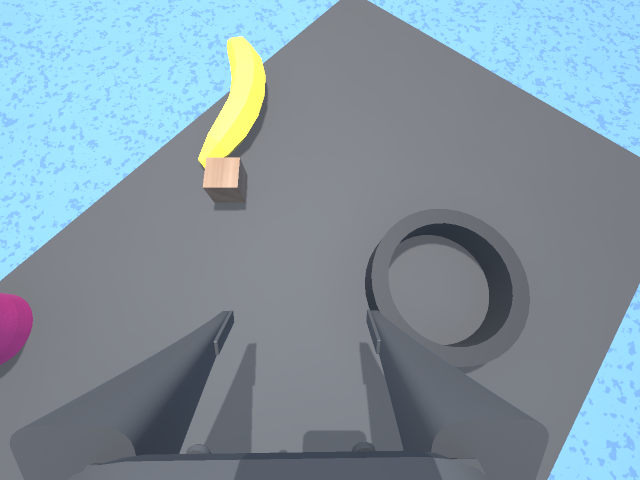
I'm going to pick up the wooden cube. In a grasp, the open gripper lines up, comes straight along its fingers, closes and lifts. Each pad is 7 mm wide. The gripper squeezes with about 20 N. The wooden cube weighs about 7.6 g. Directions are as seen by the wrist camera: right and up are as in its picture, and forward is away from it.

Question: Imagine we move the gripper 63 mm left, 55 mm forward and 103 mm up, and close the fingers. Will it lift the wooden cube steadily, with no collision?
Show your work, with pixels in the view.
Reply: Open fingertips: [166, 143] and [261, 144]
Their height above the table: 28 mm
Way in: clear.
Between the pads: nothing. They close 6 mm to the side of it.
Answer: No.

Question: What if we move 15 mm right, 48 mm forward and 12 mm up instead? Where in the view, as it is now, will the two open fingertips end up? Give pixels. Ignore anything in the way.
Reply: [279, 278] and [377, 277]

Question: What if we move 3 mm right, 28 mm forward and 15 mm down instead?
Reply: [254, 327] and [364, 327]

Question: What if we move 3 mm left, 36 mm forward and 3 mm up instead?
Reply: [246, 295] and [351, 295]

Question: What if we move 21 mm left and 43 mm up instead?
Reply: [191, 228] and [324, 228]

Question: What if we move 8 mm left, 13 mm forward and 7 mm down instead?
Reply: [226, 322] and [347, 321]

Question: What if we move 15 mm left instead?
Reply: [203, 316] and [336, 315]

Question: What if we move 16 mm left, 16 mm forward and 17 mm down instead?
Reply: [213, 338] and [331, 337]

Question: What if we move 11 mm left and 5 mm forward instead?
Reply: [214, 313] and [343, 312]
